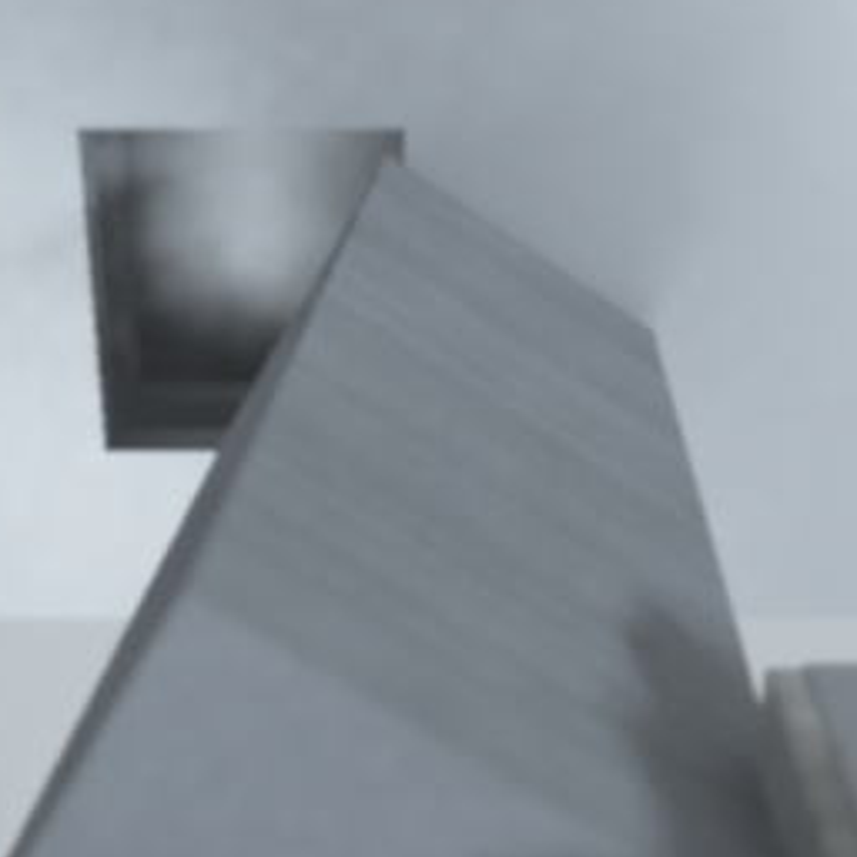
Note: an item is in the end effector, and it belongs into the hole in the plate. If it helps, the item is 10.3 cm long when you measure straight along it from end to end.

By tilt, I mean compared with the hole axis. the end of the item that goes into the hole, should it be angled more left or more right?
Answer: left

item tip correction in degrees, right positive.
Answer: -3

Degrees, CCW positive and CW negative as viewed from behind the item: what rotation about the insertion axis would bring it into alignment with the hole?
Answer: 32°

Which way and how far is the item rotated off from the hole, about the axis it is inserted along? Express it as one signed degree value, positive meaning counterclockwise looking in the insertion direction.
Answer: -32°

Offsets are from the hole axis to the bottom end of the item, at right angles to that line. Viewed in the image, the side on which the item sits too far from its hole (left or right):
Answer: Right

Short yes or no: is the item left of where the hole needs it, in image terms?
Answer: No

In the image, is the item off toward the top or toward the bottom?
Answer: Bottom
